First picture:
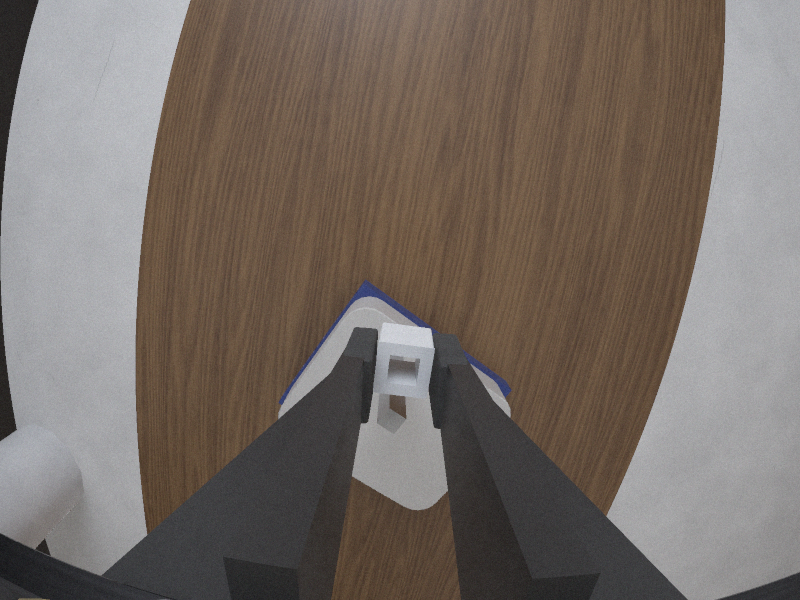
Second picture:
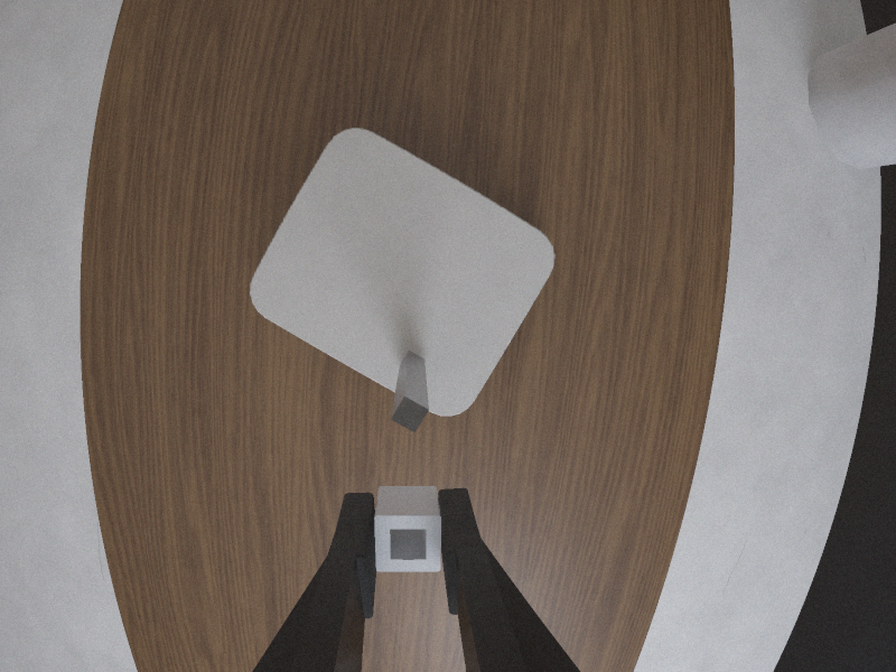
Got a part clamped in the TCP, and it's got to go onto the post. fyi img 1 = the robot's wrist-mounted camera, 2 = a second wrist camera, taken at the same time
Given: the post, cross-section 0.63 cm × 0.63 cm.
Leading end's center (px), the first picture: (403, 348)
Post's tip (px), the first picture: (391, 421)
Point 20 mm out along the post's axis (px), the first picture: (391, 455)
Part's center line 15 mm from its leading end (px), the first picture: (403, 369)
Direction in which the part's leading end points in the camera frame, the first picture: [0.01, -0.25, 0.97]
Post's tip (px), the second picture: (409, 414)
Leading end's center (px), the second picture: (407, 512)
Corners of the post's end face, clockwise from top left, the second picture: (404, 396), (428, 409), (415, 432), (390, 419)
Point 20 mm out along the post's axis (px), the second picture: (408, 445)
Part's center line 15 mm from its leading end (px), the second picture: (408, 542)
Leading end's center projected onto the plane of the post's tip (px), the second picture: (407, 508)
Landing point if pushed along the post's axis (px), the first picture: (403, 346)
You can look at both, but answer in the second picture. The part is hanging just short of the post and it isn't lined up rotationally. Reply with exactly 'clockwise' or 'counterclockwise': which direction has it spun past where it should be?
counterclockwise
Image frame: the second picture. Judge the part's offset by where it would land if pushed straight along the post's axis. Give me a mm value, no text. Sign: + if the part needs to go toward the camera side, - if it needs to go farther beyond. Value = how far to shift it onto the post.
23.7
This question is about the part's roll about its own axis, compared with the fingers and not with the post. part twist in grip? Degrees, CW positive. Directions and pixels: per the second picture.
+3°
